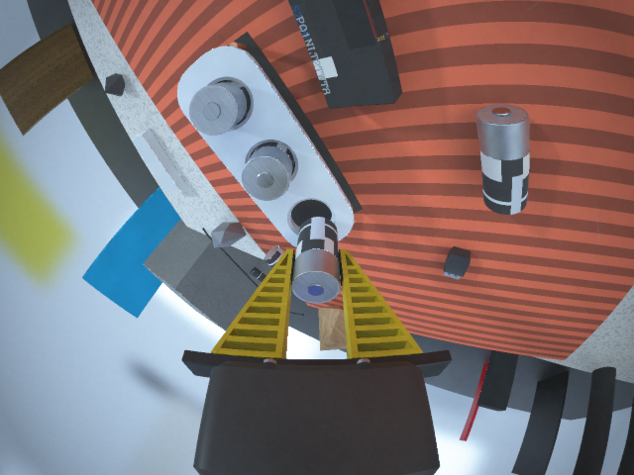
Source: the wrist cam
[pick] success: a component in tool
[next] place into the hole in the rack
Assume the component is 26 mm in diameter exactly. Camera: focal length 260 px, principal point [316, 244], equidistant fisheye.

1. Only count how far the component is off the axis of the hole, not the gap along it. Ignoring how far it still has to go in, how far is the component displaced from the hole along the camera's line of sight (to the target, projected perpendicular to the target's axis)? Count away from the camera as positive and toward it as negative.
+9 mm

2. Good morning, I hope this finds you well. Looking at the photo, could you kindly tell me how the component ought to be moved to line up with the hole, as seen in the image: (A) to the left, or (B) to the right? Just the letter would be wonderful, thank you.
A

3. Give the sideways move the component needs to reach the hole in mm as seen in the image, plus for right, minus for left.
-5 mm

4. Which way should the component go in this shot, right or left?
It should go left.

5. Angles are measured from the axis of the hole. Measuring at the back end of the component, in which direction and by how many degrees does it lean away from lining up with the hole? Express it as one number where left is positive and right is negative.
+2°

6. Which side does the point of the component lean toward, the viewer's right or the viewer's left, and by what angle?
The viewer's right, 2°

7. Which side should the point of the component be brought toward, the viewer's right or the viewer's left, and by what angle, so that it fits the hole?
The viewer's left, 2°
